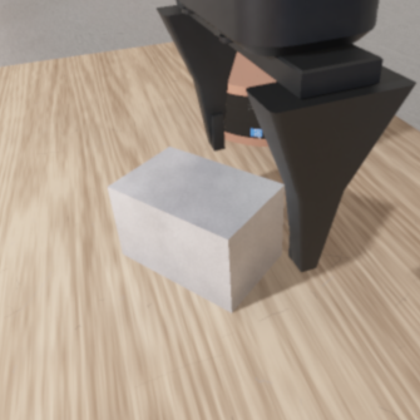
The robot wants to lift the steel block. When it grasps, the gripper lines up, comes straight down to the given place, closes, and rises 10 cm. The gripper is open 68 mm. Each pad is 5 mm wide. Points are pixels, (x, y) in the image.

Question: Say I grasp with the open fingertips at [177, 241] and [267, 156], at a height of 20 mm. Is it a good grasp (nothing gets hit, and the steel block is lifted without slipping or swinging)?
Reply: No.
